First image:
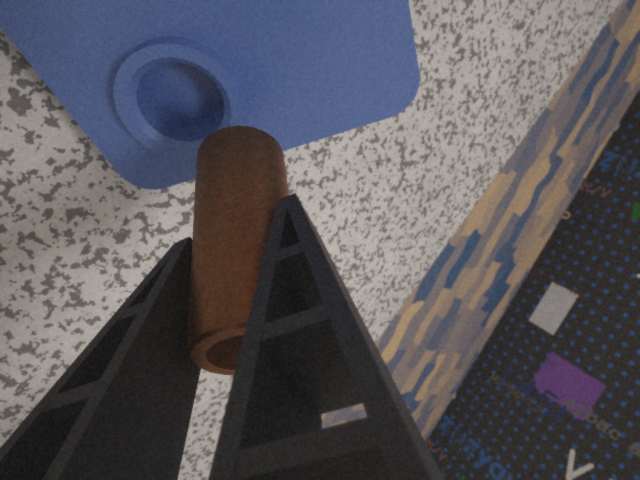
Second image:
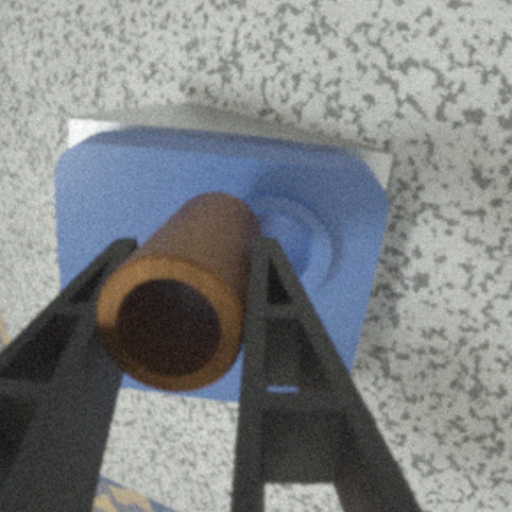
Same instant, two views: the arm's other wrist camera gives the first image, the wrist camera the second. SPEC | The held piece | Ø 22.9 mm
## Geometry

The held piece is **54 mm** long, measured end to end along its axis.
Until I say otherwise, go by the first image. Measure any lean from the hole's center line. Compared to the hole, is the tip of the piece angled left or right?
Left.

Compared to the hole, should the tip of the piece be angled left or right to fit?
Right.

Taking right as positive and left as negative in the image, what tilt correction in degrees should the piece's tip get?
6°

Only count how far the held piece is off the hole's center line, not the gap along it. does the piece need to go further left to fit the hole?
yes

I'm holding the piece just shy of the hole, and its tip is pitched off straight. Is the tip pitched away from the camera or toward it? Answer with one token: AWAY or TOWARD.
TOWARD

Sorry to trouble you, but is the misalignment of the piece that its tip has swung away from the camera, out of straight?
No

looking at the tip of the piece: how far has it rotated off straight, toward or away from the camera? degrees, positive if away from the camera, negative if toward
-6°
